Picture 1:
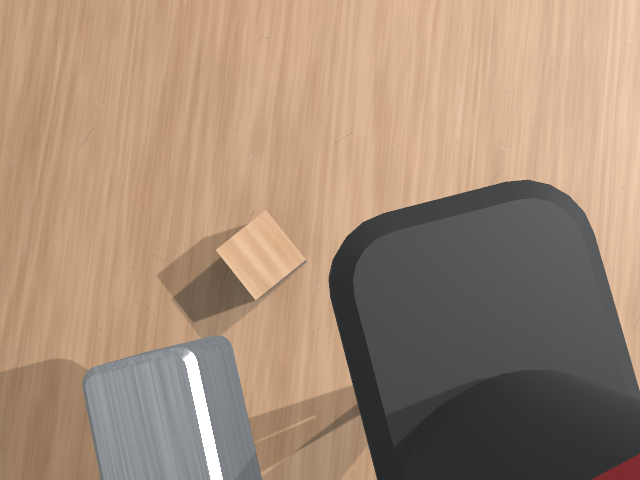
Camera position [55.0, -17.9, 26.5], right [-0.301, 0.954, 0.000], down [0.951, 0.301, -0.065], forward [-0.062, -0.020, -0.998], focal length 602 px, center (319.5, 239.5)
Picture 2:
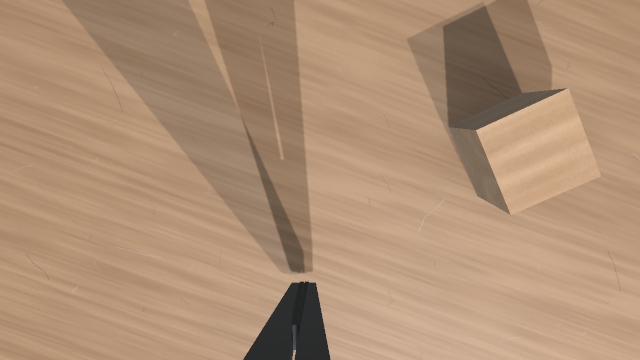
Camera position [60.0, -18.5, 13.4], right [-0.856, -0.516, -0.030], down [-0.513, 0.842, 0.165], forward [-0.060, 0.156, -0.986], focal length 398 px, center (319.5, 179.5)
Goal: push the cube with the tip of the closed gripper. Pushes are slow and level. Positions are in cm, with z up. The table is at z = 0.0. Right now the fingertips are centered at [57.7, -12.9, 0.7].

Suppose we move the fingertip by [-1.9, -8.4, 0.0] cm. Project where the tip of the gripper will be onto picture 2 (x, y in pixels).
[496, 105]

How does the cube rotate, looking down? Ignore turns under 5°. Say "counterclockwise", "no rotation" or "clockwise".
clockwise
